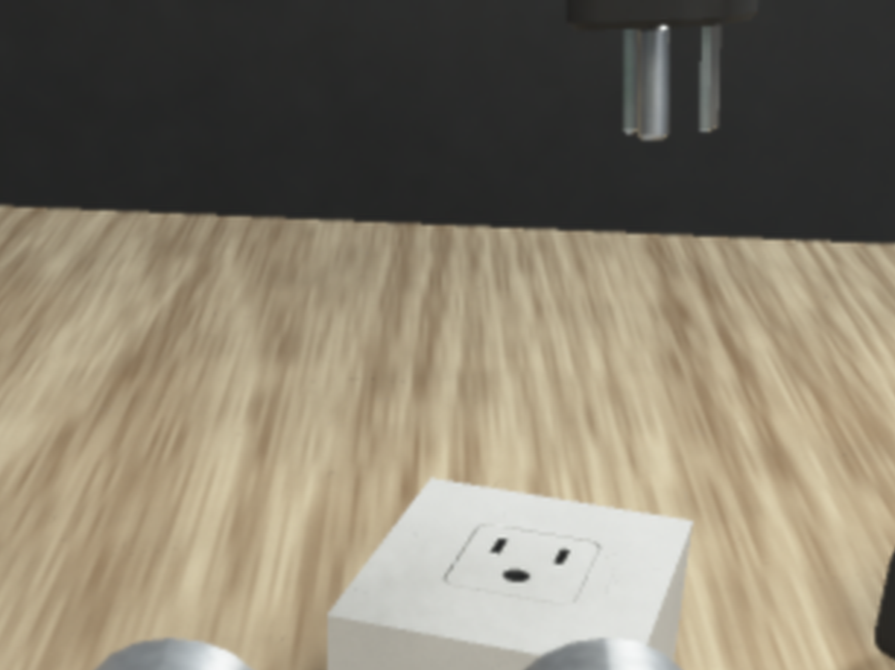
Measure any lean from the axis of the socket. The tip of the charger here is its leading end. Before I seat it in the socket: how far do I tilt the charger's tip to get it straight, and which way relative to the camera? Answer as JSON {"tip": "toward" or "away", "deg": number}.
{"tip": "away", "deg": 7}
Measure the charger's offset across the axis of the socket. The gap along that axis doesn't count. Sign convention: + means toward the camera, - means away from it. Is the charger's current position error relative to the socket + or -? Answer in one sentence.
The error is +.
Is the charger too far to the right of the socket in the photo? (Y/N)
Y
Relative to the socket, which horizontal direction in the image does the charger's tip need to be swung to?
Left
